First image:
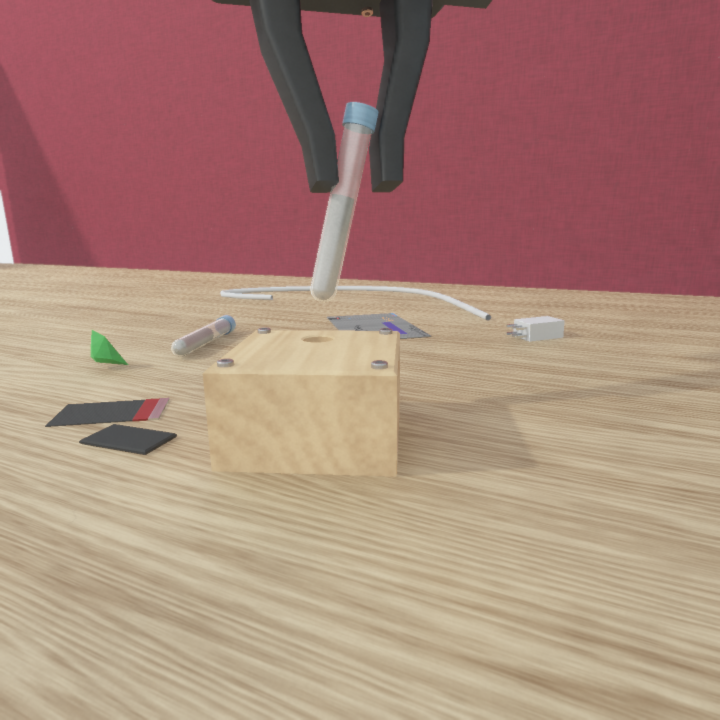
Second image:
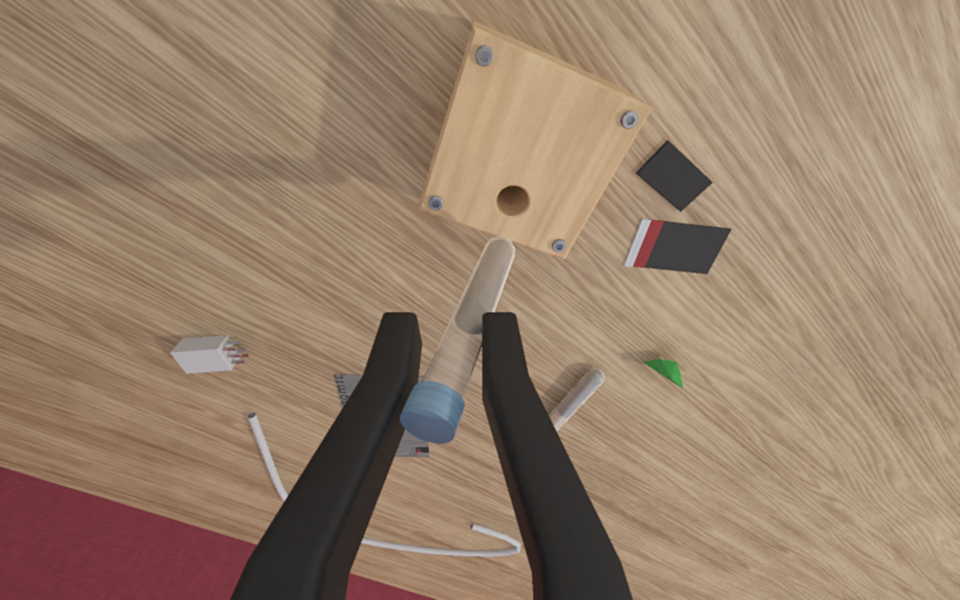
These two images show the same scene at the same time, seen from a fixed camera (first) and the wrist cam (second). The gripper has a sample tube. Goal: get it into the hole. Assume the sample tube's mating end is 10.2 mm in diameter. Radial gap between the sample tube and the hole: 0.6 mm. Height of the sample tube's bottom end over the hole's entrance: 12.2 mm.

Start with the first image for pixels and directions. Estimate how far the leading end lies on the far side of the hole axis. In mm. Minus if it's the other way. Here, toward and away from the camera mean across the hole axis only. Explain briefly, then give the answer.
The first image: leading end at (320, 301), hole at (317, 338)
The second image: leading end at (502, 243), hole at (512, 201)
Let g be the gap along the axis, d the offset away from the first image's camera, and s the offset to the right in the first image
s ≈ 1.6 mm
In the first image it looks 14.2 mm out along the axis: 0.97 g + 0.22 d = 14.2
In the second image it looks 13.2 mm out along the axis: 0.4 g + 0.85 d - 0.35 s = 13.2
Solving: g = 12.3 mm, d = 10.4 mm
Answer: +10.4

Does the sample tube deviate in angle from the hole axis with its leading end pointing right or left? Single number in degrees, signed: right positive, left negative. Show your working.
Leading end at (320, 301)
50 mm back along its center line: (348, 171)
If it were straight, that would be at (316, 165)
The difference has a component of 32.6 px right
At about 2.7 px/mm, that's 32.6 / 2.7 = 12.1 mm
Its rear end leans asin(12.1 / 50) = 14° that way, so its leading end points left
Answer: -14

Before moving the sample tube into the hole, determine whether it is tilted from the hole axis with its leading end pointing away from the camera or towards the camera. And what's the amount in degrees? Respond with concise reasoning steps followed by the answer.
If it were straight, the sample tube would be seen about 81° from end-on
It's seen about 87° from end-on
Its rear end leans 87 - 81 = 6° away from the camera, so its leading end points towards the camera
Answer: Towards, 6°

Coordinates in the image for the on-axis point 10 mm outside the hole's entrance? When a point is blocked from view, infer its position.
(317, 312)

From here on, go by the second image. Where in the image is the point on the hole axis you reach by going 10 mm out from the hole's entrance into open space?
(514, 213)

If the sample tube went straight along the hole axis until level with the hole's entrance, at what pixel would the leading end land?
(501, 227)

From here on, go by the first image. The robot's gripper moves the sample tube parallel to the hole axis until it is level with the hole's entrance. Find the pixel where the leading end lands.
(321, 332)
